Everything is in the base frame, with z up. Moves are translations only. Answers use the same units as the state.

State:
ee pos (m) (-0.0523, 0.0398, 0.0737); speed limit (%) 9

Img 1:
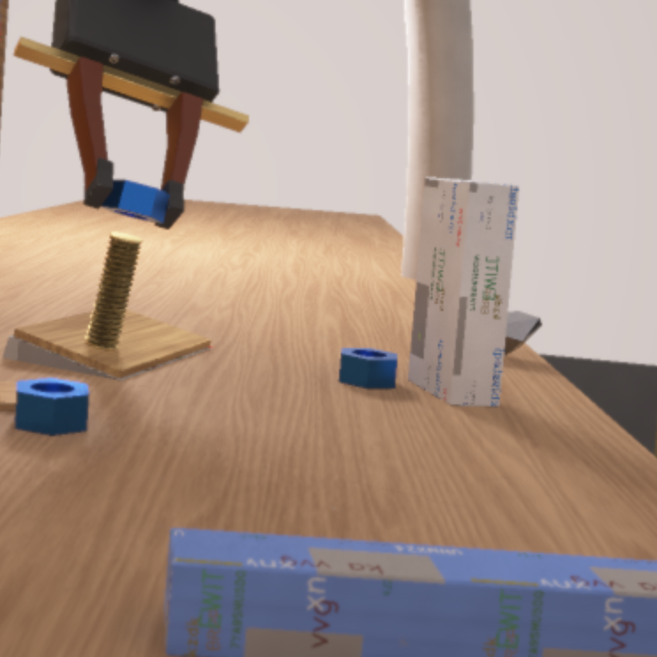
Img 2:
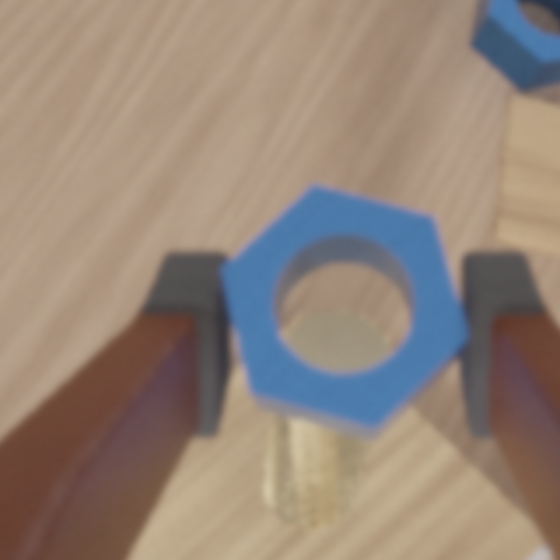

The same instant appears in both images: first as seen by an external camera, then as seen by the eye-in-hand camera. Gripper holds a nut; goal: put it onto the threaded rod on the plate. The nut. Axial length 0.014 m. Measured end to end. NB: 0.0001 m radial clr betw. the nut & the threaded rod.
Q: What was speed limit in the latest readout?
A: 9%
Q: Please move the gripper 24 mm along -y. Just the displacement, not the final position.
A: (0.0000, -0.0240, 0.0000)
